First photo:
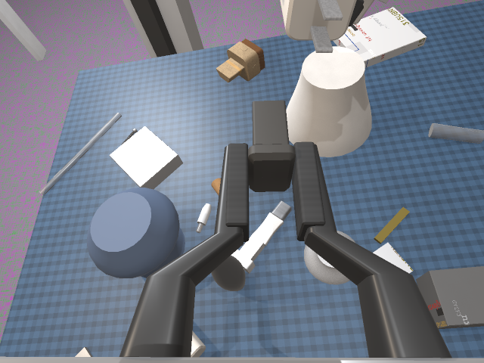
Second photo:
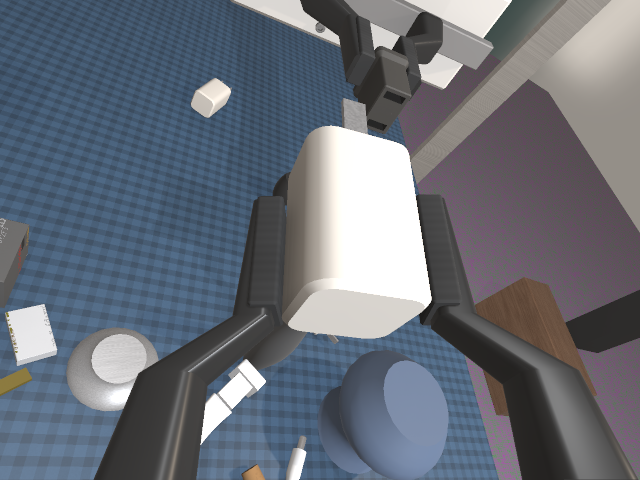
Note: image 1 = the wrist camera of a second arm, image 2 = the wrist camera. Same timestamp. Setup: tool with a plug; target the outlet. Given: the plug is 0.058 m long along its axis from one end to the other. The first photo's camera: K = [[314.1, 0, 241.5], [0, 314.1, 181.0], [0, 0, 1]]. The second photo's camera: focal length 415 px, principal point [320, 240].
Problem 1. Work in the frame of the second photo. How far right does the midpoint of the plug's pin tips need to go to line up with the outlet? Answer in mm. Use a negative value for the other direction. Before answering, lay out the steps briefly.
Tip at [344, 119], outlet at [385, 111]
Gap along the axis ≈ 29.5 mm
Pushed straight in, it lands at [340, 60]
Its miss has a component of 38.5 px left
Scale that way ≈ 2.98 px/mm
Offset = 38.5 / 2.98 = 12.9 mm
Answer: 12.9

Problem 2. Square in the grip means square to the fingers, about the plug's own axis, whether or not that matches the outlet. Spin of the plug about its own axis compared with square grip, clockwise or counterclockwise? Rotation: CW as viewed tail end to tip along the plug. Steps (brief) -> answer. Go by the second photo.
Across its tip, its midline runs from [333, 116] to [354, 122]
Square in the fingers, that would run from [332, 119] to [355, 119]
So it's rolled about 20° clockwise
Answer: Clockwise

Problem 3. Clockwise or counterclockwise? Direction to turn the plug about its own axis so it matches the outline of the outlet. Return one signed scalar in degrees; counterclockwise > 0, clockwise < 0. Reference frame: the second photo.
-4

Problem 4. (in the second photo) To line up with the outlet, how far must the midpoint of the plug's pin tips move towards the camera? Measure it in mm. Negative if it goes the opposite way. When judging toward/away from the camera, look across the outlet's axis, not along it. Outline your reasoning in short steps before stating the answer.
The second photo: tip at [344, 119], outlet at [385, 111]
The first photo: tip at [328, 36], outlet at [267, 119]
Let g be the gap along the axis, d the offset away from the second photo's camera, and s the offset to the right in the second photo
s ≈ -12.9 mm
In the second photo it looks -0.1 mm out along the axis: 0.61 g + 0.79 d + 0.05 s = -0.1
In the first photo it looks 28.5 mm out along the axis: 0.74 g - 0.53 d + 0.41 s = 28.5
Solving: g = 29.7 mm, d = -22.3 mm
Answer: -22.3

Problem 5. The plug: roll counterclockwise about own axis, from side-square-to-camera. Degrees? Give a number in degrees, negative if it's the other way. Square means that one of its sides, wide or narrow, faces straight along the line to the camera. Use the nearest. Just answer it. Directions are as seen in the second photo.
-24

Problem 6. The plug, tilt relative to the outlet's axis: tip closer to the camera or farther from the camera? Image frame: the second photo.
Closer

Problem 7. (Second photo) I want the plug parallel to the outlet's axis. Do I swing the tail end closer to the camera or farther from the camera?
Closer
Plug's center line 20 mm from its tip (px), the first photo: [320, 8]
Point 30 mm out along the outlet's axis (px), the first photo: [264, 63]
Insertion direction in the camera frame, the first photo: [0.00, 0.86, -0.52]
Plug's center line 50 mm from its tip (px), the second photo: [351, 281]
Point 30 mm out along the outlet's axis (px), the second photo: [394, 171]
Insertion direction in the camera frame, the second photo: [0.00, -0.81, 0.59]
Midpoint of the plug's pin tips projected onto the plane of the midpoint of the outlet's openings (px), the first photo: [341, 93]
